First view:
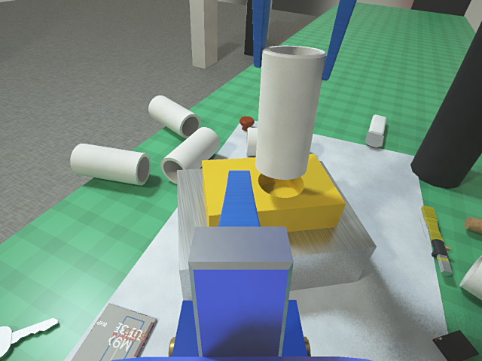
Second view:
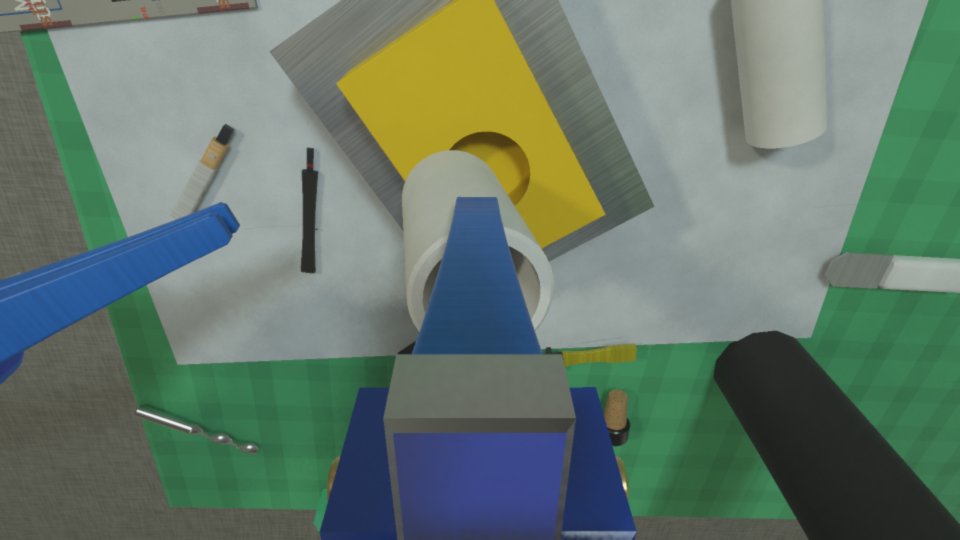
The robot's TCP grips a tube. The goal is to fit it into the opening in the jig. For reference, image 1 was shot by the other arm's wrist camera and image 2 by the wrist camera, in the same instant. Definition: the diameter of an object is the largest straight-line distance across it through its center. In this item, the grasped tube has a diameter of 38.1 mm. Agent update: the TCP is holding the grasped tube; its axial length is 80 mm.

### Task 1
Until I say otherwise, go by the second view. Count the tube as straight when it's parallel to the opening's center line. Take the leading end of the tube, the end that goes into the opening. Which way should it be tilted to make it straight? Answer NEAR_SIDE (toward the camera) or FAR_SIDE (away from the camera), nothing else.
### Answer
NEAR_SIDE

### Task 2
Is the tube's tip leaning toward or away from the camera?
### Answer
It's leaning away from the camera.

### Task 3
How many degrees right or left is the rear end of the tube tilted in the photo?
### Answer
6° right.

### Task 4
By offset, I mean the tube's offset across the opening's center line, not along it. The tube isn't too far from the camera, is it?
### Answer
No, it isn't.

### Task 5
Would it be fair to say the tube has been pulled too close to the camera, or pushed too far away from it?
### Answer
pulled
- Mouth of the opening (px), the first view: [281, 181]
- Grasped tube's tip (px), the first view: [280, 165]
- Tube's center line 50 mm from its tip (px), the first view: [288, 99]
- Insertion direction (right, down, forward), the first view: [-0.06, 0.76, 0.64]
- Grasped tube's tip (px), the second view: [451, 199]
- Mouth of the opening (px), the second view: [485, 175]
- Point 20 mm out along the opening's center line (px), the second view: [487, 193]
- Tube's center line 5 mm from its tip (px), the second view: [453, 203]
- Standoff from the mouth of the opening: 26.8 mm
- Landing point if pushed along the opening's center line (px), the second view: [452, 175]
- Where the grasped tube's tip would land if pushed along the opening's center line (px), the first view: [276, 192]

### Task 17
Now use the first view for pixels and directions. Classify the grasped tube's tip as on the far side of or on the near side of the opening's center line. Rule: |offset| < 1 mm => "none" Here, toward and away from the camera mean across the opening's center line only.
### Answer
Near side

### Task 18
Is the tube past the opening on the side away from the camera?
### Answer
No
